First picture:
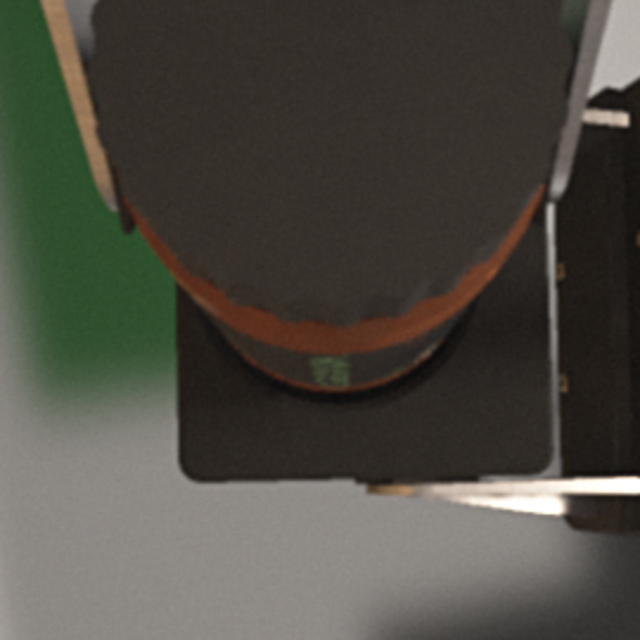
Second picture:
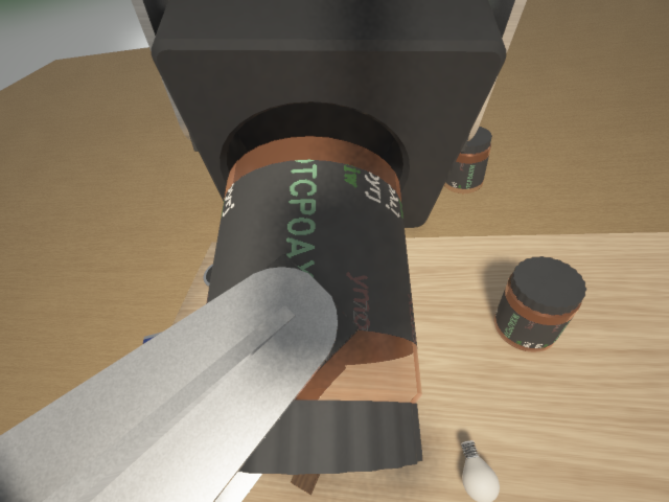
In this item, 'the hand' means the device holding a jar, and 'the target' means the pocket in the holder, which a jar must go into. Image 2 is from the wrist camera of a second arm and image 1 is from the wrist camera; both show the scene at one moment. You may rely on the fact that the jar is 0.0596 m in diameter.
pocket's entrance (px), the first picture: (336, 266)
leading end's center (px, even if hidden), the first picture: (335, 257)
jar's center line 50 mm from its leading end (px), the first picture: (333, 167)
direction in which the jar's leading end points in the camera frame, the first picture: [-0.02, 0.03, 1.00]
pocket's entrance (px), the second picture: (315, 178)
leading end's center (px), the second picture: (314, 194)
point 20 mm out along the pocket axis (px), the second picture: (314, 226)
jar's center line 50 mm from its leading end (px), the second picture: (310, 336)
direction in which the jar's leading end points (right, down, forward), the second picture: [0.00, -0.90, 0.44]
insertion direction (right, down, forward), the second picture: [-0.01, -0.90, 0.44]
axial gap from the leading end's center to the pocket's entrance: 7 mm
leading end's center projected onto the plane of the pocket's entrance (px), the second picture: (315, 178)
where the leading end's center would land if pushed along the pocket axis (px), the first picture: (335, 265)
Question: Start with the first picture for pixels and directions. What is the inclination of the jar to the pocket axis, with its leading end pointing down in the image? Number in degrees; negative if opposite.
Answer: 0
